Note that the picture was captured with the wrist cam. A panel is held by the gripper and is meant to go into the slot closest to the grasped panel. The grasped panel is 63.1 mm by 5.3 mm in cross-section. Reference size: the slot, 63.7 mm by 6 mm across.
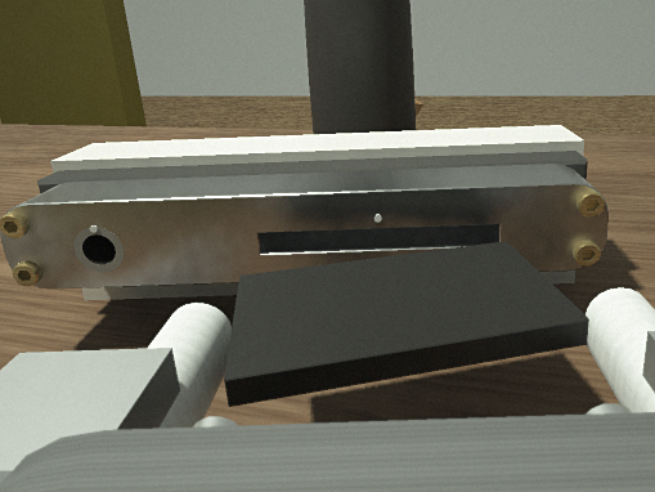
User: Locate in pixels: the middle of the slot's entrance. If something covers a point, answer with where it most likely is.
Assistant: x=379, y=239
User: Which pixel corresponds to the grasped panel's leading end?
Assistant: x=380, y=267
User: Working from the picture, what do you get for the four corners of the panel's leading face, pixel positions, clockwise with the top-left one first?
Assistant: x=239, y=275, x=506, y=240, x=505, y=260, x=242, y=296
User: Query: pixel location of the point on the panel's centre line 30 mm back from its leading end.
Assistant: x=410, y=338
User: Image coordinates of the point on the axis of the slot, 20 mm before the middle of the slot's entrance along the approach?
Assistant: x=376, y=274
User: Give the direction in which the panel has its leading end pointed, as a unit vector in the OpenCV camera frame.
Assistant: [-0.21, -0.28, 0.94]
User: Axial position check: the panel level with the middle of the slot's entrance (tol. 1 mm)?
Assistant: No
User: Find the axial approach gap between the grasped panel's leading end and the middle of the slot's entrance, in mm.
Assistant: 16.7 mm
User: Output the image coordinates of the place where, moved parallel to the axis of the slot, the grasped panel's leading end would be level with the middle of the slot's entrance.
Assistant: x=382, y=238
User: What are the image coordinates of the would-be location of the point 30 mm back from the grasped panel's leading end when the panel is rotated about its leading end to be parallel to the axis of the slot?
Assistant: x=375, y=343
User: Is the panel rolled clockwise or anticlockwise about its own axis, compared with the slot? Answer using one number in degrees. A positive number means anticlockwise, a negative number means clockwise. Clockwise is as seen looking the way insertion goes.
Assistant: 0.0
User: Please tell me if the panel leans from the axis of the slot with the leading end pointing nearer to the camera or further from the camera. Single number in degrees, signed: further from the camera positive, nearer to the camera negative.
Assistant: 1.9
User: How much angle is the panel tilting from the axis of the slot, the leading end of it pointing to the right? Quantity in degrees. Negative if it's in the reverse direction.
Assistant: -12.0
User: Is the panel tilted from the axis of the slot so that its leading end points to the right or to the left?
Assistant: Left
